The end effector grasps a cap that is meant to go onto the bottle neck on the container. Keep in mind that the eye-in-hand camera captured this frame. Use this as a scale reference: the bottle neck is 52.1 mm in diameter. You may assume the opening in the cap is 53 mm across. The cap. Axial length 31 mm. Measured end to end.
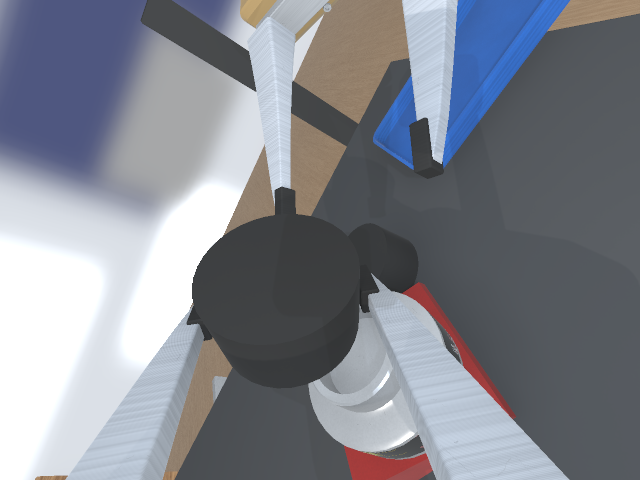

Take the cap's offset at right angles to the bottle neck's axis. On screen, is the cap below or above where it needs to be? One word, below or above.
below
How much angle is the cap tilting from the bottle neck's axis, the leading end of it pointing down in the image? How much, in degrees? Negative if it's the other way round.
22
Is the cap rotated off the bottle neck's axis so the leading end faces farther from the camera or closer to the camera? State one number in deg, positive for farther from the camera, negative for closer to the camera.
24
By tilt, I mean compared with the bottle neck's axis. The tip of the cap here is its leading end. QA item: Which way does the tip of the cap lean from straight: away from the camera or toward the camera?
The tip leans 24° away from the camera.
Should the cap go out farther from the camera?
Yes
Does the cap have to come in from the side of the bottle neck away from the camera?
No
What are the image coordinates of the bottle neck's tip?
[348, 347]
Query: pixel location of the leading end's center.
[289, 316]
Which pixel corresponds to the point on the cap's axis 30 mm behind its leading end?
[276, 269]
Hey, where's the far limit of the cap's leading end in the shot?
[250, 280]
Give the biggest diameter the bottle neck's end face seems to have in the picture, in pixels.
105 px
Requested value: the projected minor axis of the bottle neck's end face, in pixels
81 px
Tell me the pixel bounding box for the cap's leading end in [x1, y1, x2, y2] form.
[221, 265, 358, 388]
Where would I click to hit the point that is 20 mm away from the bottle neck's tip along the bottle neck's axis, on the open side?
[324, 332]
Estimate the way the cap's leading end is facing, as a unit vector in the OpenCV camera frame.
[0.08, 0.72, 0.69]
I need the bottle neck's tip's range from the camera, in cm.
16.3 cm
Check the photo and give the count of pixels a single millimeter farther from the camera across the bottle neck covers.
1.6
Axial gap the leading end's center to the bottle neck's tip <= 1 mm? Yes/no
no
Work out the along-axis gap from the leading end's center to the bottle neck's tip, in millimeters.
44.1 mm
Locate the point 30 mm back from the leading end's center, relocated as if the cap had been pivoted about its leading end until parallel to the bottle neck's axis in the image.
[233, 282]
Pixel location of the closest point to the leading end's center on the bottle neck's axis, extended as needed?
[289, 311]
